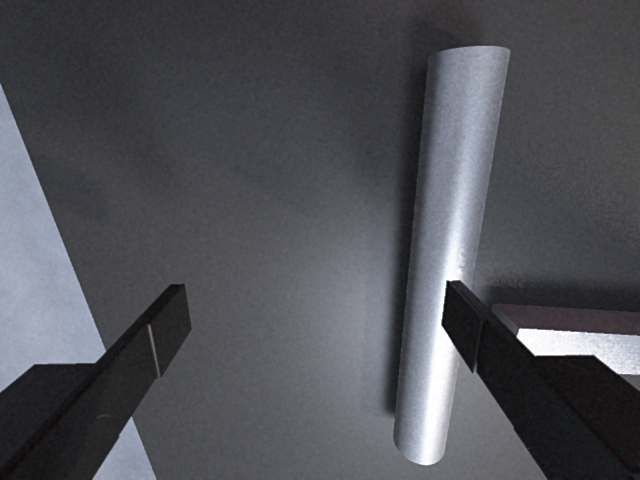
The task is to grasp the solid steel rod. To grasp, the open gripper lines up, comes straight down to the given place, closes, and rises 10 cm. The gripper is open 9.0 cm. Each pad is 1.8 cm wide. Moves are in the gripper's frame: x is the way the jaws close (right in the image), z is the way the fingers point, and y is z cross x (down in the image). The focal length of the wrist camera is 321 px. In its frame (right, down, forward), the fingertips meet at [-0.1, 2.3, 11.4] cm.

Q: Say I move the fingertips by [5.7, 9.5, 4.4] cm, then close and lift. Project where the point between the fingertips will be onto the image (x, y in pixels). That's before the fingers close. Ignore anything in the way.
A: [416, 410]

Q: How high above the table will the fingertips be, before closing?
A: 0.7 cm

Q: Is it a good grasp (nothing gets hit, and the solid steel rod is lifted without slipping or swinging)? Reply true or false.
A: false
